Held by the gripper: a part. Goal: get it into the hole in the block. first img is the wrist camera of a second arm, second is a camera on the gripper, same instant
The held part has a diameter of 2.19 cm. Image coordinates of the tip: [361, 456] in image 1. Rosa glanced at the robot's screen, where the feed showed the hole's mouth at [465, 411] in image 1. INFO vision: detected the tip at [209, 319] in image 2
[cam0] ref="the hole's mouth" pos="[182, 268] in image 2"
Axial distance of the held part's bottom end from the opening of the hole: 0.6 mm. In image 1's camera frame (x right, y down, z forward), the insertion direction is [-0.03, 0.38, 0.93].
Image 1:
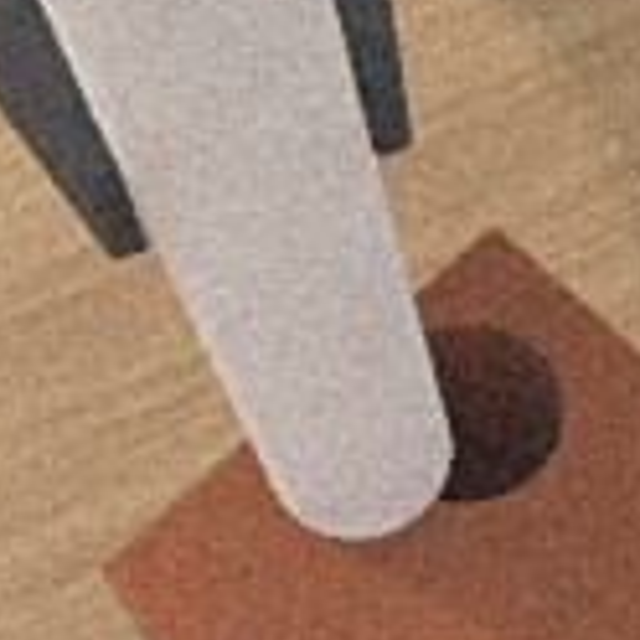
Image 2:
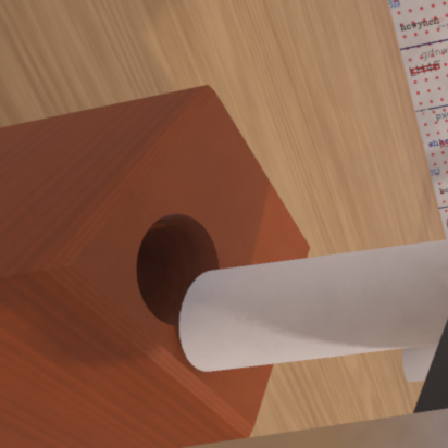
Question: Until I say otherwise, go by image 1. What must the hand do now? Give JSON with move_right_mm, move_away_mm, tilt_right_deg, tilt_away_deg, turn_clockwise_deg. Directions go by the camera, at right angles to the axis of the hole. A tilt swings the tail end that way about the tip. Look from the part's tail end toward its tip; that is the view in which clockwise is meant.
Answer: {"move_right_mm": 13.3, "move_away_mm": 3.3, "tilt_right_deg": 3, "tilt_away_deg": 1, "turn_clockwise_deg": 0}
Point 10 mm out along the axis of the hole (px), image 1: [459, 373]
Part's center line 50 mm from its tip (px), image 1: [283, 252]
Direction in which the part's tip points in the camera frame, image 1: [0.01, 0.35, 0.94]
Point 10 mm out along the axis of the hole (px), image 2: [225, 260]
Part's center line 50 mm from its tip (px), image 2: [426, 292]
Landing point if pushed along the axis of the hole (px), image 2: [207, 320]
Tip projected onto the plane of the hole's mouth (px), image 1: [361, 458]
